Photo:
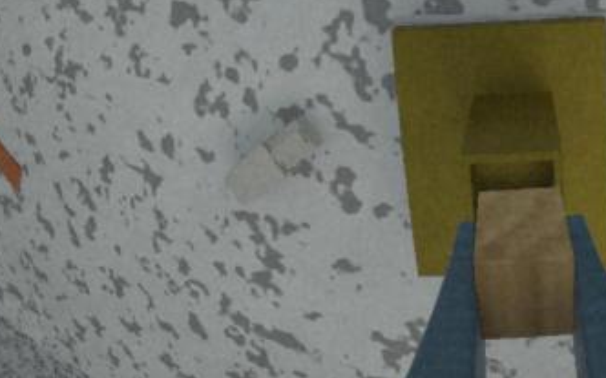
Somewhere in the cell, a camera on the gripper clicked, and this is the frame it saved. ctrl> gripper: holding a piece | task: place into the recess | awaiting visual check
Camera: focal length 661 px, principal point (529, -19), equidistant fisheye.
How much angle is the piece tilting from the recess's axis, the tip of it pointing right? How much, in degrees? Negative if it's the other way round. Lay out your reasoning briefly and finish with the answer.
Tip at (521, 224)
20 mm back along its center line: (525, 281)
If it were straight, that would be at (522, 281)
The difference has a component of 3.0 px right
At about 6.44 px/mm, that's 3.0 / 6.44 = 0.5 mm
Its rear end leans asin(0.5 / 20) = 1° that way, so its tip points left
Answer: -1
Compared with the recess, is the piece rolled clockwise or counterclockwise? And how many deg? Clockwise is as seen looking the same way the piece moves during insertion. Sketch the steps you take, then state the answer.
Across its tip, its midline runs from (482, 226) to (560, 221)
Matched to the recess, that would run from (482, 226) to (560, 221)
So it's rolled about 0°
Answer: 0°
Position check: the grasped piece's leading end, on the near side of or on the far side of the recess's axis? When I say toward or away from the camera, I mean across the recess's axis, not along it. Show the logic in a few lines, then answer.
Tip at (521, 224), recess at (514, 199)
Gap along the axis ≈ 20.6 mm
Pushed straight in, it lands at (520, 180)
Its miss has a component of 19.9 px to the near side
Scale that way ≈ 4.21 px/mm
Offset = 19.9 / 4.21 = 4.7 mm
Answer: Near side
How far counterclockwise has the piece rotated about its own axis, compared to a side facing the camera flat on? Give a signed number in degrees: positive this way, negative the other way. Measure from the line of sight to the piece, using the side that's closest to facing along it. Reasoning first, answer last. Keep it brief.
Across its tip, its midline runs from (482, 226) to (560, 221)
Square to the camera, that would run from (482, 226) to (560, 221)
So it's rolled about 0°
Answer: 0
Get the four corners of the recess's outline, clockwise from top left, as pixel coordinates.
(469, 163), (553, 159), (557, 233), (476, 237)
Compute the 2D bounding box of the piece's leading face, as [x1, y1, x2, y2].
[479, 186, 562, 259]
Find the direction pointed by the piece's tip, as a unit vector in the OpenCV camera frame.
[-0.04, -0.11, 0.99]
